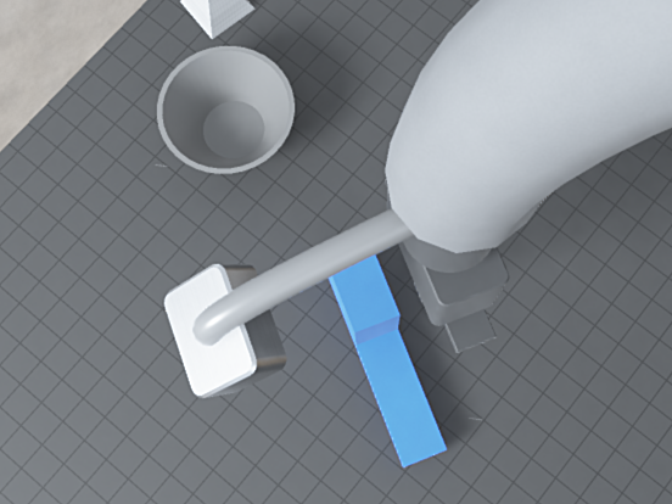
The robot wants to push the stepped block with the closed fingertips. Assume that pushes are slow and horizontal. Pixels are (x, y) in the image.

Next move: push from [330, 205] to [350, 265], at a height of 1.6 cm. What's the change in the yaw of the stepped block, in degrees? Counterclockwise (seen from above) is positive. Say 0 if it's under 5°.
0
